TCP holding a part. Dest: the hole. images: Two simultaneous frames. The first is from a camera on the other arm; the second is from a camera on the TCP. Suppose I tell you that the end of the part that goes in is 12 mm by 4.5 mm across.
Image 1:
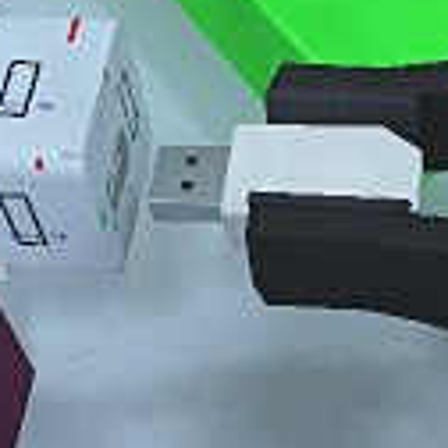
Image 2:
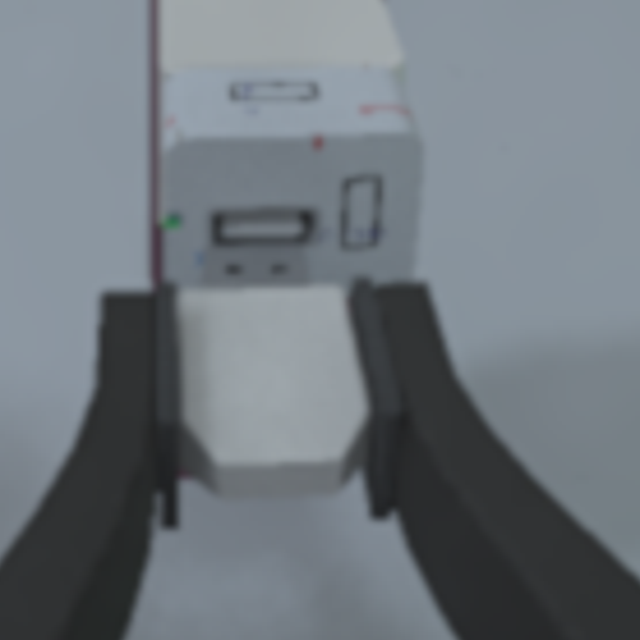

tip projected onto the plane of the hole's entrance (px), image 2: (250, 231)
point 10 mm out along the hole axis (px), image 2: (268, 272)
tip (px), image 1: (156, 182)
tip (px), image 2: (253, 259)
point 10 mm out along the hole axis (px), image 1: (180, 174)
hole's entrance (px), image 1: (118, 171)
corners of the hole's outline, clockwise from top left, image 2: (212, 213), (315, 210), (313, 243), (211, 246)
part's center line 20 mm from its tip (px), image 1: (281, 186)
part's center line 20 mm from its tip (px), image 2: (264, 354)
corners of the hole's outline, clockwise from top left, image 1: (121, 129), (129, 154), (115, 214), (107, 190)
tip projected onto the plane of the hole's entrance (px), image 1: (117, 181)

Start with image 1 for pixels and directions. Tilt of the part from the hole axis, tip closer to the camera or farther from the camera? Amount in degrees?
0.8° farther
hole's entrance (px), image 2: (263, 228)

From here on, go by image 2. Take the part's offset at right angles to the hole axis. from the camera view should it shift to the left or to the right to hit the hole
to the right

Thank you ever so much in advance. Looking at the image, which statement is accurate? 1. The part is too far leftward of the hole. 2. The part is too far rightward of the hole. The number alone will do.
1
